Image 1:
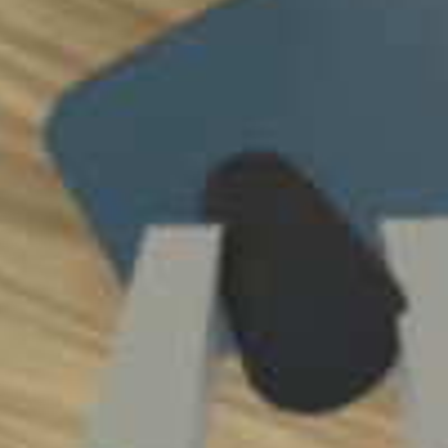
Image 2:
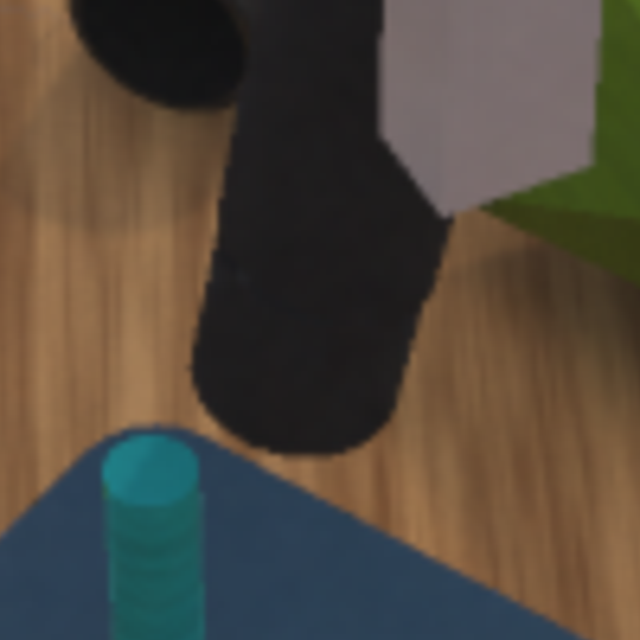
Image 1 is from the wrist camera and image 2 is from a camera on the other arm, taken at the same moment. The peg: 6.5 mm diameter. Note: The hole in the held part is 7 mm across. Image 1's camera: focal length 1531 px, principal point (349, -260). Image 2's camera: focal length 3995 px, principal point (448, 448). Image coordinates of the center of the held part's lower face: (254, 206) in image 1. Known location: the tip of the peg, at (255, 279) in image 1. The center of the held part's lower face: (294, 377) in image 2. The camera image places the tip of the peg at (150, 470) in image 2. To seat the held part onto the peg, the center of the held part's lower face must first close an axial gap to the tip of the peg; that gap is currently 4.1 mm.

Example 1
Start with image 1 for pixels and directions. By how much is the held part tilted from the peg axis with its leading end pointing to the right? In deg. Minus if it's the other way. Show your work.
Leading end at (254, 206)
50 mm back along its center line: (305, 298)
If it were straight, that would be at (240, 362)
The difference has a component of 59.8 px to the right
At about 10.51 px/mm, that's 59.8 / 10.51 = 5.7 mm
Its tail end leans asin(5.7 / 50) = 7° that way, so its leading end points to the left
Answer: -7

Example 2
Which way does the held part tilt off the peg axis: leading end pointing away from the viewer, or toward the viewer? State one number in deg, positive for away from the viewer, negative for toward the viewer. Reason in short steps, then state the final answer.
If it were straight, the held part would be seen about 17° from end-on
It's seen about 11° from end-on
Its tail end leans 17 - 11 = 6° toward the viewer, so its leading end points away from the viewer
Answer: +6

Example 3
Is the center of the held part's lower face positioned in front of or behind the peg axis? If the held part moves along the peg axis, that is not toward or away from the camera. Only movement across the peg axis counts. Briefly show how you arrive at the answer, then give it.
Image 1: leading end at (254, 206), peg at (255, 279)
Image 2: leading end at (294, 377), peg at (150, 470)
Let g be the gap along the axis, d the offset away from image 1's camera, and s the offset to the right in image 1
s ≈ -0.9 mm
In image 1 it looks -8.8 mm out along the axis: 0.33 g + 0.95 d + 0.01 s = -8.8
In image 2 it looks 5.7 mm out along the axis: 0.67 g - 0.22 d - 0.71 s = 5.7
Solving: g = 4.1 mm, d = -10.7 mm
Answer: In front

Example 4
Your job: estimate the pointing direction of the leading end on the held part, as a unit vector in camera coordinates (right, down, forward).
[-0.16, 0.12, 0.98]

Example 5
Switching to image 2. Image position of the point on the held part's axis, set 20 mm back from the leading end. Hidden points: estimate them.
(342, 179)

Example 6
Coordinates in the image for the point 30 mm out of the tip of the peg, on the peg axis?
(134, 145)

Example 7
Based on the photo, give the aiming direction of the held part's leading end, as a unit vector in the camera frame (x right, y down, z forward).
[-0.18, 0.61, 0.77]

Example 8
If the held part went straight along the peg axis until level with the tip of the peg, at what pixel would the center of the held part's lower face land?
(294, 419)

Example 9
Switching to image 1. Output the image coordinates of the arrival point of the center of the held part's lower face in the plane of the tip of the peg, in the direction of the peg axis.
(255, 196)
